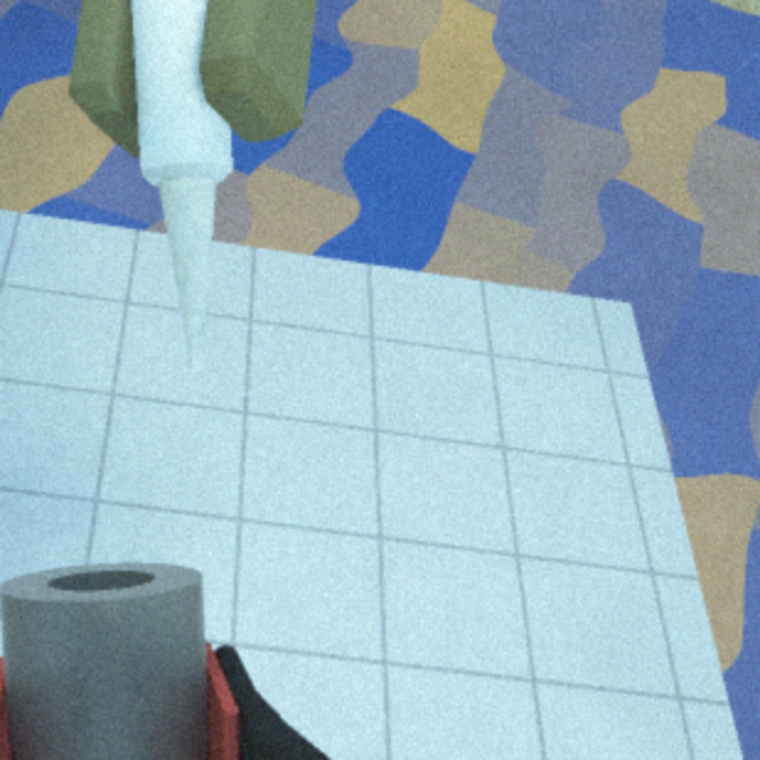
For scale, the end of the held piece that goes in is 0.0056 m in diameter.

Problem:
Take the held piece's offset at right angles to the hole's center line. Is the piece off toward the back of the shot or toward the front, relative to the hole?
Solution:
Toward the front
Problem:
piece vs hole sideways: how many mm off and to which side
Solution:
11 mm, right
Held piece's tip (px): (196, 368)
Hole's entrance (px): (101, 580)
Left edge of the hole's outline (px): (47, 583)
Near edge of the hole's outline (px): (99, 590)
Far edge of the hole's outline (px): (103, 570)
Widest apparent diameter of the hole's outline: 108 px
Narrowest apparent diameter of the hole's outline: 19 px
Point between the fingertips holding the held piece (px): (183, 126)
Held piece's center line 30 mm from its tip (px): (180, 55)
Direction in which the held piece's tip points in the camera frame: [0.05, 0.99, 0.11]
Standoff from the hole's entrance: 0.022 m
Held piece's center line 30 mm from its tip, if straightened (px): (182, 55)
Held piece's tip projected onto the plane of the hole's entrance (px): (206, 583)
